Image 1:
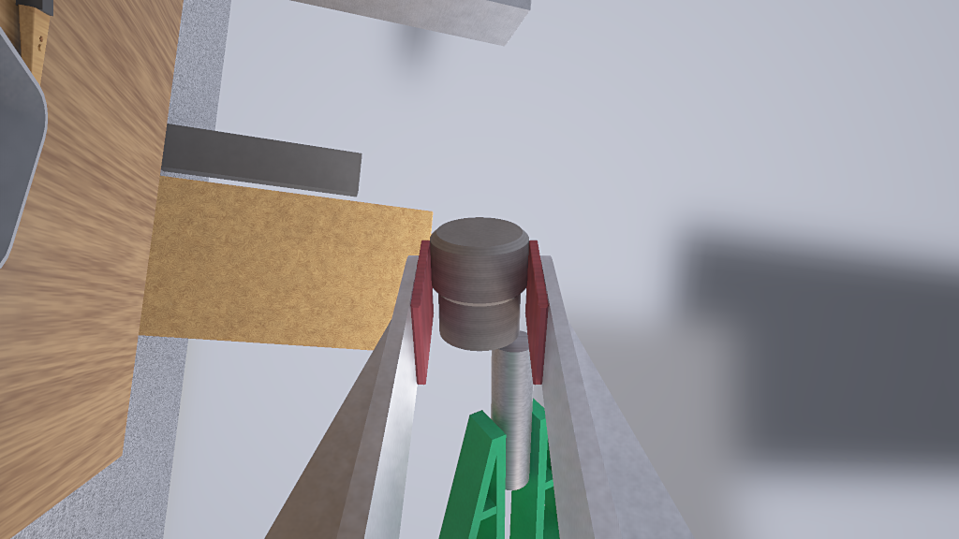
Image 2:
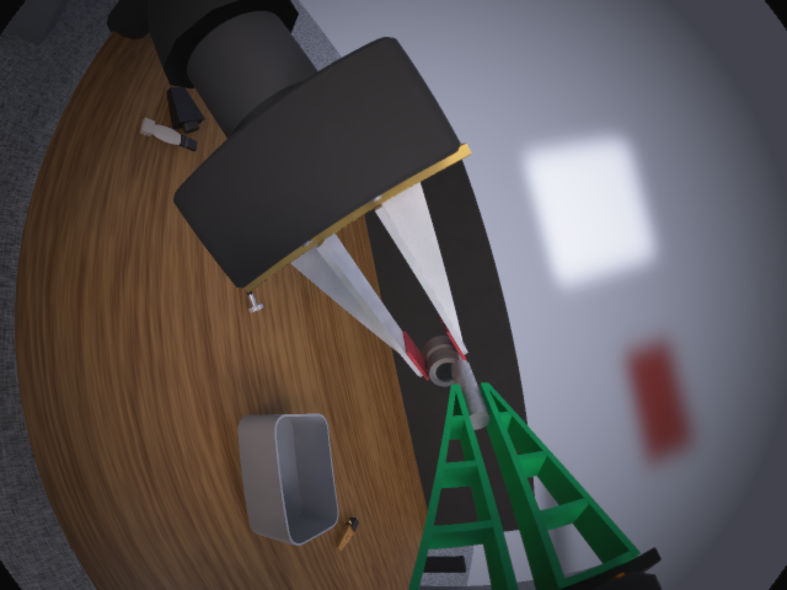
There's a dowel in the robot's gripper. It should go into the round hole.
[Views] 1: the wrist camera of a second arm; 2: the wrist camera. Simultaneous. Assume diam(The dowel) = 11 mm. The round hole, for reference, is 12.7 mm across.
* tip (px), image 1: (513, 340)
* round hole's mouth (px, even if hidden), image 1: (479, 329)
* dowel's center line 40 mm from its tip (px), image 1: (510, 464)
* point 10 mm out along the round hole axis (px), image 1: (479, 363)
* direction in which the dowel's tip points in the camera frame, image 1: [0.00, -0.91, -0.40]
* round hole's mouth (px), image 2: (446, 372)
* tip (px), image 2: (460, 367)
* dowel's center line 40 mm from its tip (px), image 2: (476, 414)
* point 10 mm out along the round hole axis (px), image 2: (449, 382)
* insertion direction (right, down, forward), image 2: [0.00, -0.34, 0.94]
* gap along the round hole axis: 2.8 mm
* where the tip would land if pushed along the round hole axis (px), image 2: (459, 365)
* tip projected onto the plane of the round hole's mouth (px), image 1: (513, 331)
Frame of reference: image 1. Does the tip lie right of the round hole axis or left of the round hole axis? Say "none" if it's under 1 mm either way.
right
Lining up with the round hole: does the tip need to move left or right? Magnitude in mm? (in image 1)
left, 8.6 mm
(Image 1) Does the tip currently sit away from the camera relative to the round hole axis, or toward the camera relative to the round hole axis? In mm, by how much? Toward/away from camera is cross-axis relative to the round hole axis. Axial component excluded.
toward, 0.4 mm
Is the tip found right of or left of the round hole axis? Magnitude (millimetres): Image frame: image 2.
right, 8.2 mm
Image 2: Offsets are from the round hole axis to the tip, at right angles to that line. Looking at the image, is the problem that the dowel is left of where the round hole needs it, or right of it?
It's right of it.
